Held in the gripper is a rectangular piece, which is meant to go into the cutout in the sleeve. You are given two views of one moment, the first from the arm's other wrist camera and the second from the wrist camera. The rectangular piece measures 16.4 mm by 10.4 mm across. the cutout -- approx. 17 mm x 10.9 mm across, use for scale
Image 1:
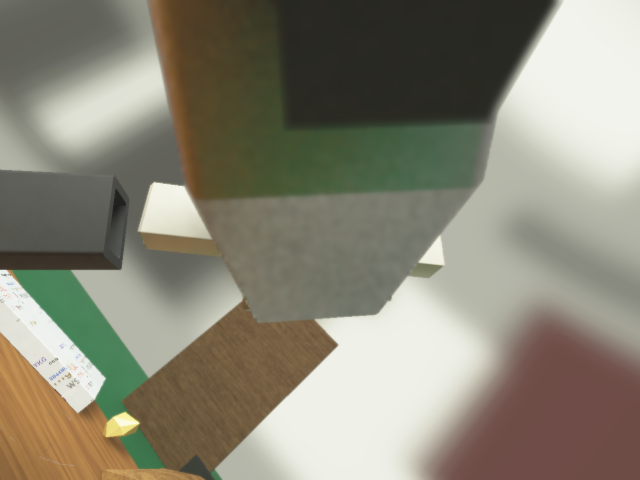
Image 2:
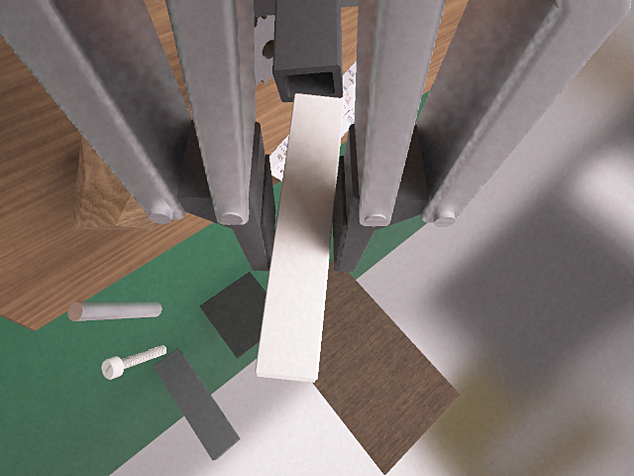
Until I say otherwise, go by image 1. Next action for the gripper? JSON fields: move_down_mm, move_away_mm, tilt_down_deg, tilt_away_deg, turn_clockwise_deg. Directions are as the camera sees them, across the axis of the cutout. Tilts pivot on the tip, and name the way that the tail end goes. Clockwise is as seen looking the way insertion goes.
{"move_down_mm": 2.7, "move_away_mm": -2.3, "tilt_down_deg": -5, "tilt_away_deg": 2, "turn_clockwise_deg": -9}
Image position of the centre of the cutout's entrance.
(117, 224)
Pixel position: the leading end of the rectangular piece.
(147, 215)
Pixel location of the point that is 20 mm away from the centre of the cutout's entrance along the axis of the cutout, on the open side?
(193, 226)
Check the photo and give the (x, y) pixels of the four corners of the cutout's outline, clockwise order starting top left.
(115, 187), (126, 203), (119, 259), (107, 247)
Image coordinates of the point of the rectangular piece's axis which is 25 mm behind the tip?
(236, 226)
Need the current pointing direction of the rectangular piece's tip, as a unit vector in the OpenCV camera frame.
[-0.98, -0.11, -0.17]
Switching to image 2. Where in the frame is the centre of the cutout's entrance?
(309, 85)
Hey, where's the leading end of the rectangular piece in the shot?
(319, 103)
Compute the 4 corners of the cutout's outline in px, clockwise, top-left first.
(281, 75), (332, 71), (335, 93), (287, 97)
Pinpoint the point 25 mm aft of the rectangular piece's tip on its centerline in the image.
(311, 170)
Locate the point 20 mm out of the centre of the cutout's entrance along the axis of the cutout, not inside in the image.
(308, 135)
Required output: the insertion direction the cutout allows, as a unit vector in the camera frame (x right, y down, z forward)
[0.00, -0.95, 0.31]
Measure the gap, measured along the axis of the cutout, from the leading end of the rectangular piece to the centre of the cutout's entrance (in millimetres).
7.0
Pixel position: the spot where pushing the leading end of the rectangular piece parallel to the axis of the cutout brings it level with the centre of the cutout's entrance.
(319, 86)
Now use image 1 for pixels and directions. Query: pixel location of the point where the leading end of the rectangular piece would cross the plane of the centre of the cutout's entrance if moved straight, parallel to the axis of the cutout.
(120, 214)
